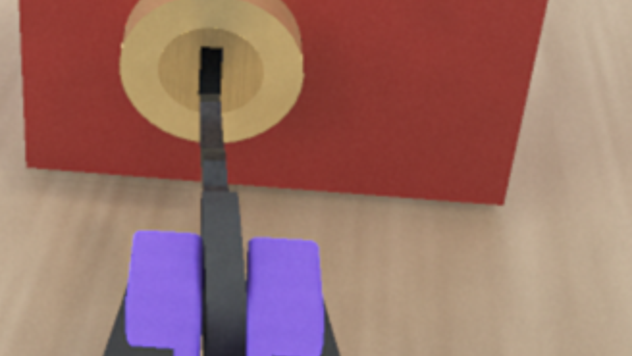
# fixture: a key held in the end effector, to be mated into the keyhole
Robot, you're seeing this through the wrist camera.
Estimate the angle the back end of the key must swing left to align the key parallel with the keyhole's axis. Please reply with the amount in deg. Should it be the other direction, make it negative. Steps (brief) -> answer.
Tip at (209, 101)
30 mm back along its center line: (221, 295)
If it were straight, that would be at (200, 293)
The difference has a component of 20.6 px right
At about 10.18 px/mm, that's 20.6 / 10.18 = 2.0 mm
Its back end leans asin(2.0 / 30) = 4° that way, so its tip points left
Answer: 4
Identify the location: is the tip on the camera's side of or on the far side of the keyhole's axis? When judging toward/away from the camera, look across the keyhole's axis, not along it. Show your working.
Tip at (209, 101), keyhole at (210, 71)
Gap along the axis ≈ 3.9 mm
Pushed straight in, it lands at (210, 82)
Its miss has a component of 10.6 px away from the camera
Scale that way ≈ 6.4 px/mm
Offset = 10.6 / 6.4 = 1.7 mm
Answer: far side
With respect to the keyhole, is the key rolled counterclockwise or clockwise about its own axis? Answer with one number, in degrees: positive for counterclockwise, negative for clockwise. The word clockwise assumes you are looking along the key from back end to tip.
2
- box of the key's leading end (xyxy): [198, 94, 220, 108]
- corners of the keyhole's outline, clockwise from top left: (200, 45), (223, 47), (221, 96), (197, 95)
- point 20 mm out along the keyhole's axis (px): (205, 183)
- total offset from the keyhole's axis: 1.6 mm
